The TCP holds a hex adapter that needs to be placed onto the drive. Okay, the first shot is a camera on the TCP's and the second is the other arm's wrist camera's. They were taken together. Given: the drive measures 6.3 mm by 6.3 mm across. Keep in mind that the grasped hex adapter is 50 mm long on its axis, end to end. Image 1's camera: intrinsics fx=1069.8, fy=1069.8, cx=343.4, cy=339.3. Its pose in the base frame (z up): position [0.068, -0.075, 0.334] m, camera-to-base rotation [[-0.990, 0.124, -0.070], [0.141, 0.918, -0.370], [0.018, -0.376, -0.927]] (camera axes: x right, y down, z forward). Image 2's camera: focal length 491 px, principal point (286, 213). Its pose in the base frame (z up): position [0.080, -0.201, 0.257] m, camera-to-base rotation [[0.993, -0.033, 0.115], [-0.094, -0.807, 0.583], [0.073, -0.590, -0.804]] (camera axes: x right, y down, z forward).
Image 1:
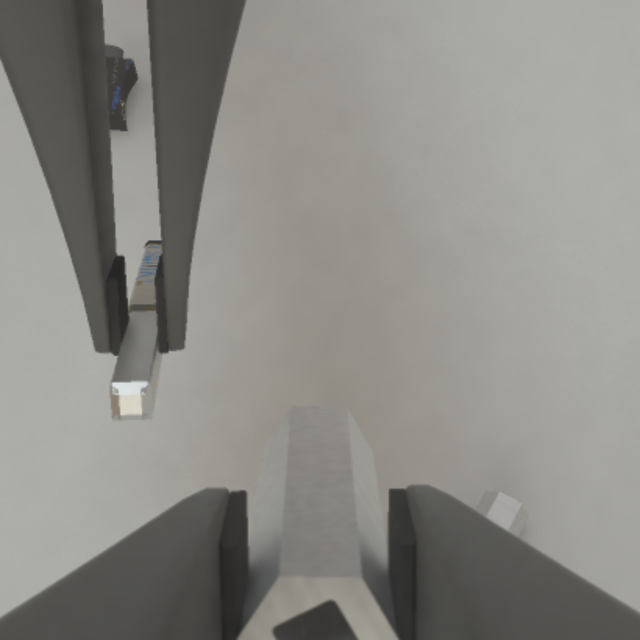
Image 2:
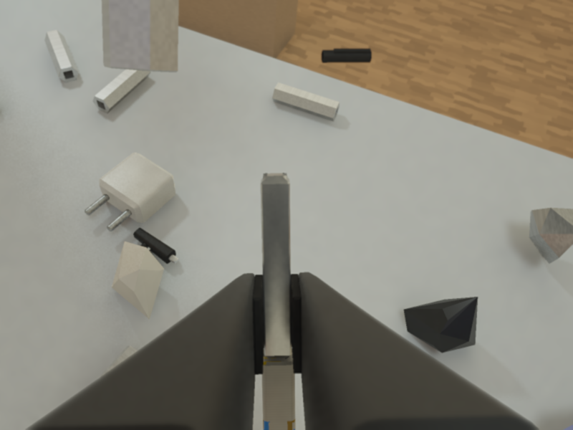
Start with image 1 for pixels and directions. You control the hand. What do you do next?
Swing the hex adapter's tail end 5° to the right and 2° away from the viewer, pivoting on its leading end. Turn it 28° clockwise, as seen from its tail end. Move the hex adapter 27.2 mm to the left and 1.3 mm away from the viewer. Then guide it straight on.
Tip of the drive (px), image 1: (130, 404)
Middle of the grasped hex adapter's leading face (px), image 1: (317, 451)
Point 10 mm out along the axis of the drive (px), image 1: (125, 428)
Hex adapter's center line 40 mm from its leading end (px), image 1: (318, 591)
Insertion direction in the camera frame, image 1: [-0.11, -0.30, 0.95]
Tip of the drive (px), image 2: (275, 174)
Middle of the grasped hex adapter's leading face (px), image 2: (140, 69)
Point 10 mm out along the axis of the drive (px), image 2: (274, 127)
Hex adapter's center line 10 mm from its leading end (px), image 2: (140, 17)
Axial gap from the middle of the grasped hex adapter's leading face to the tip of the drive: 22.2 mm
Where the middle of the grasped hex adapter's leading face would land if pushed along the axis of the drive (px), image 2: (149, 176)
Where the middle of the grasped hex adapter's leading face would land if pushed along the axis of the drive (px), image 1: (305, 395)
